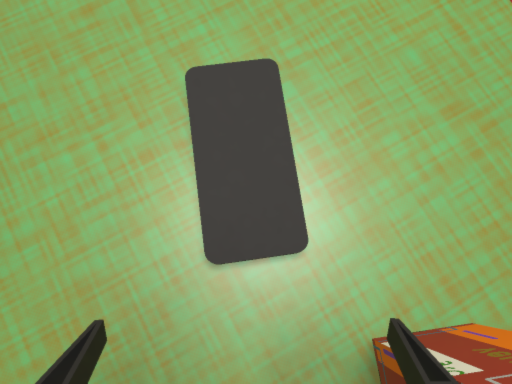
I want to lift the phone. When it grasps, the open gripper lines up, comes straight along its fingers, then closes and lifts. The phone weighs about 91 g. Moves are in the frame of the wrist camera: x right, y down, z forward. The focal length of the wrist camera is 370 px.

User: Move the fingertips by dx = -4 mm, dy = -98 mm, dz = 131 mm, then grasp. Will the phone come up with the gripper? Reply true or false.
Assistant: false

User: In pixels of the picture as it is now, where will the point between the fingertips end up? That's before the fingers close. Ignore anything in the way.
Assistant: (246, 127)

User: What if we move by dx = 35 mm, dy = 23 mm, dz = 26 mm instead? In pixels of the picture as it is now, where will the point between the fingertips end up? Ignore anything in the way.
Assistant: (328, 359)

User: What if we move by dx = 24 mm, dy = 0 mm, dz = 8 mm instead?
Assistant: (309, 321)

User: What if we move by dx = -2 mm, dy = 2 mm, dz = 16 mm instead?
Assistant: (244, 319)

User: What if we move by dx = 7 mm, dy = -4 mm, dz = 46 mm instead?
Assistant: (264, 287)

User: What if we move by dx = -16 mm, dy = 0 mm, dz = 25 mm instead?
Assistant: (213, 308)

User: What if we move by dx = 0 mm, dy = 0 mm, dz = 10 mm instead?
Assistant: (248, 319)

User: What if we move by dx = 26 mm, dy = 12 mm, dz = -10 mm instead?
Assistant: (323, 375)

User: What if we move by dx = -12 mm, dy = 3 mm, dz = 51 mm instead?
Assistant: (226, 298)
